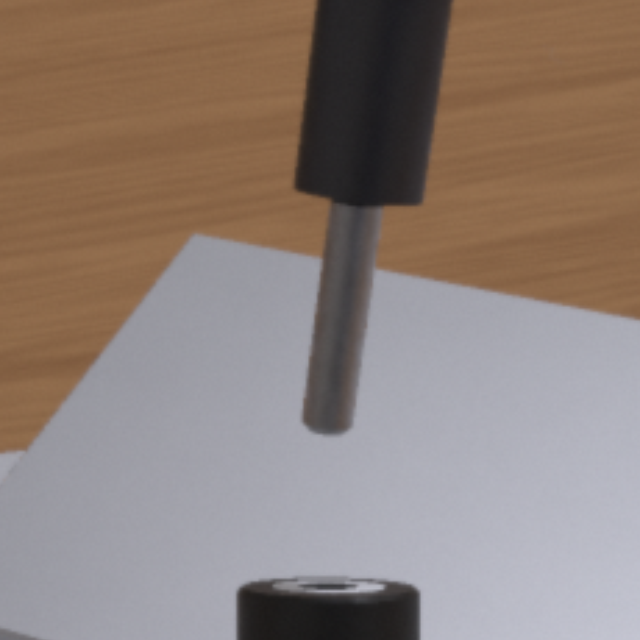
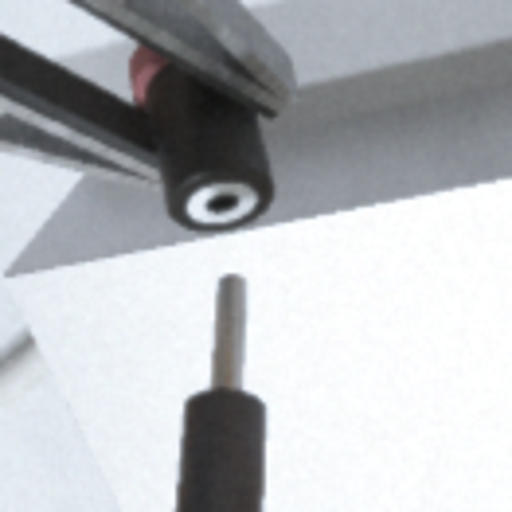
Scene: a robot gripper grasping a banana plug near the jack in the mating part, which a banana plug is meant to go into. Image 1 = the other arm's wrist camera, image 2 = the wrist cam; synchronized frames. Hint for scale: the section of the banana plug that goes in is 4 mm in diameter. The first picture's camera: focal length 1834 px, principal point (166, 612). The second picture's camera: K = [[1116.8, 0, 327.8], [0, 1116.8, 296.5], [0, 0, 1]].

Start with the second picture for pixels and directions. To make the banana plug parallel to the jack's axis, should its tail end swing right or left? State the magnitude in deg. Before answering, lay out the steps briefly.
Tip at (233, 279)
30 mm back along its center line: (219, 506)
If it were straight, that would be at (283, 509)
The difference has a component of 60.9 px left
At about 9.17 px/mm, that's 60.9 / 9.17 = 6.6 mm
Its tail end leans asin(6.6 / 30) = 13° that way, so its tip points right
Final answer: right, 13 deg

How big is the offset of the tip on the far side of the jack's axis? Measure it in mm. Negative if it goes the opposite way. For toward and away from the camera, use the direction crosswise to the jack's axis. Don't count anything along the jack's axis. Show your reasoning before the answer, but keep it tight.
The second picture: tip at (233, 279), jack at (222, 203)
The first picture: tip at (325, 430), jack at (328, 586)
Let g be the gap along the axis, d the offset away from the second picture's camera, and s the offset to the right in the second picture
s ≈ -0.7 mm
In the second picture it looks 9.4 mm out along the axis: 0.84 g + 0.55 d = 9.4
In the first picture it looks -0.3 mm across the axis (right is positive): 0.56 d - 0.83 s = -0.3
Solving: g = 12.2 mm, d = -1.6 mm
Final answer: -1.6

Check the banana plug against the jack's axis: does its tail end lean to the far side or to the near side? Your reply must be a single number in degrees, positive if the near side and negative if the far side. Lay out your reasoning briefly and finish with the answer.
If it were straight, the banana plug would be seen about 61° from end-on
It's seen about 55° from end-on
Its tail end leans 61 - 55 = 6° to the near side, so its tip points to the far side
Final answer: +6
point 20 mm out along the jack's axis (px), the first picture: (331, 330)
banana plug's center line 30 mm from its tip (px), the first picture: (380, 25)
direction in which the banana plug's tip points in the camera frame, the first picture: [-0.10, 0.93, 0.35]
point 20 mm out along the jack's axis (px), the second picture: (252, 338)
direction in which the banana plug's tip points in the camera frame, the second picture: [0.00, -0.83, 0.56]
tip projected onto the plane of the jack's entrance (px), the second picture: (215, 197)
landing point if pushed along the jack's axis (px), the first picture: (324, 589)
